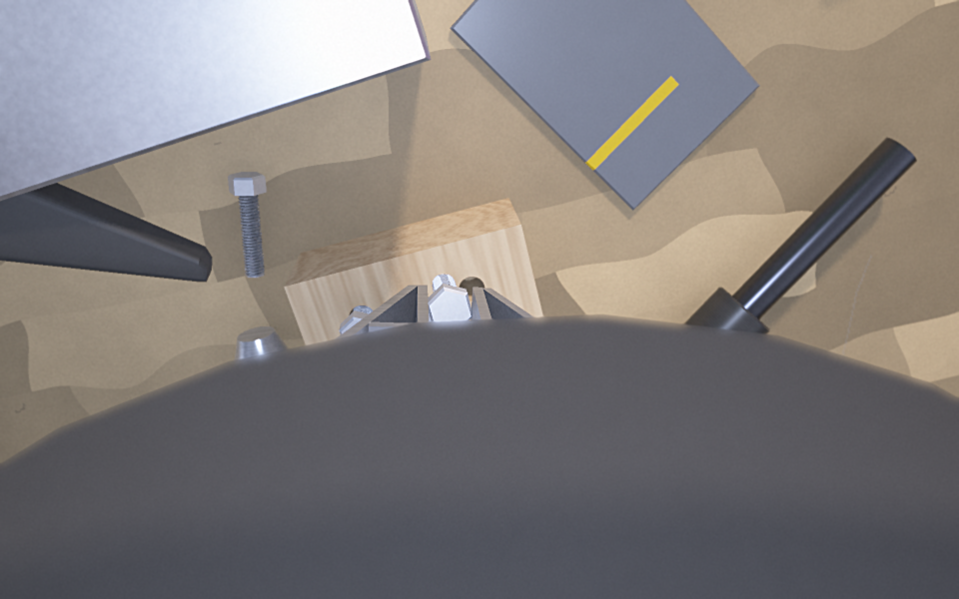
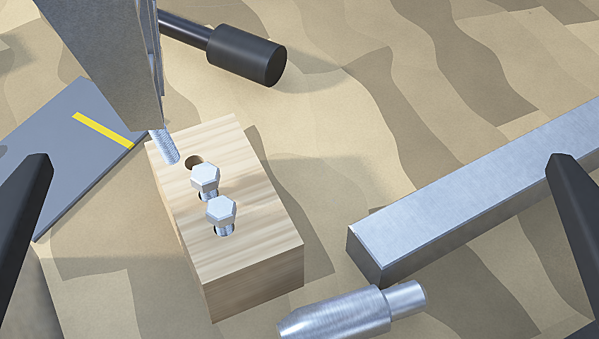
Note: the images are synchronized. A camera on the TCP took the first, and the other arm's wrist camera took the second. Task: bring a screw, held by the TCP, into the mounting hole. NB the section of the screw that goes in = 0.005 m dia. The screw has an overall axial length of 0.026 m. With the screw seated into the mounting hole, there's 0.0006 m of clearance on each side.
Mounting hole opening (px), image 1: (471, 288)
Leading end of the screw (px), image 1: (443, 284)
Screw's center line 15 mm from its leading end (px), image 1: (447, 298)
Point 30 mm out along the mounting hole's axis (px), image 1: (481, 341)
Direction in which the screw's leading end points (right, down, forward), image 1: [-0.09, -0.20, 0.97]
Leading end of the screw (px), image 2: (172, 158)
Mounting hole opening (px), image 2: (194, 162)
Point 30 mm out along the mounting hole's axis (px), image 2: (180, 96)
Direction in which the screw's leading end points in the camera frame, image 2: [0.16, 0.60, 0.79]
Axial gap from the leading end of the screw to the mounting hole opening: 1.2 cm
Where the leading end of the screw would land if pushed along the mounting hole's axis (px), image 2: (178, 182)
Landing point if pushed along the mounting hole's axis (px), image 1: (442, 267)

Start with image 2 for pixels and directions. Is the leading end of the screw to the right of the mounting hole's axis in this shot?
No

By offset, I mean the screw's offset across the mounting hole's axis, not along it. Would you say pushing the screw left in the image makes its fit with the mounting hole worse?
Yes

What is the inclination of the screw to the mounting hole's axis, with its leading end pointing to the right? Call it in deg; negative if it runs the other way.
9

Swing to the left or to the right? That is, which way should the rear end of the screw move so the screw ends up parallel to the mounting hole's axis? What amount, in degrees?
9 degrees right

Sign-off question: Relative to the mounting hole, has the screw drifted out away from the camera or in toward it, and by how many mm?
In toward the camera, 6 mm

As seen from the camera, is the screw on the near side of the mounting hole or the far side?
near
